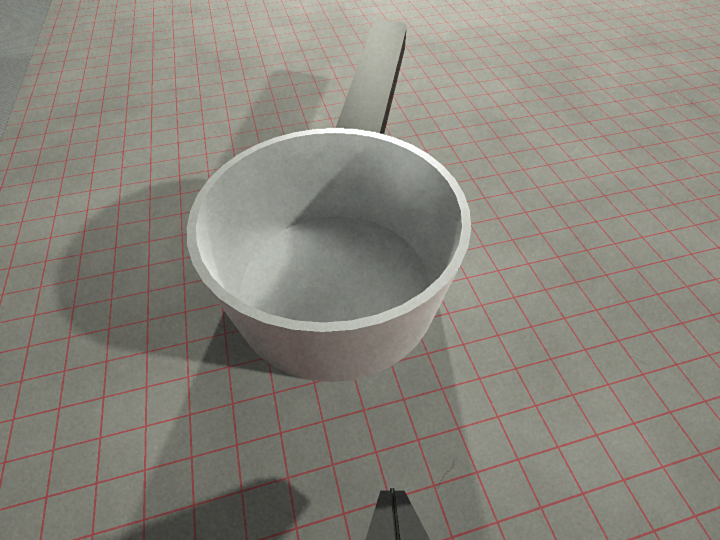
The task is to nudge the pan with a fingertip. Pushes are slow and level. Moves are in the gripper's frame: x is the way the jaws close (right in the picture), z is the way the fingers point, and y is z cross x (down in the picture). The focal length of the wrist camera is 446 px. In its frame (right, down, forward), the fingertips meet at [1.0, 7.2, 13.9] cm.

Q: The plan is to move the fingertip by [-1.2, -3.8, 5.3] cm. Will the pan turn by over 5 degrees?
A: No.

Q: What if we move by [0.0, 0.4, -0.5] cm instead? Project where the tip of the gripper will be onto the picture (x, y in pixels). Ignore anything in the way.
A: [392, 521]

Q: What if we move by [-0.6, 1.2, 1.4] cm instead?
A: [371, 497]
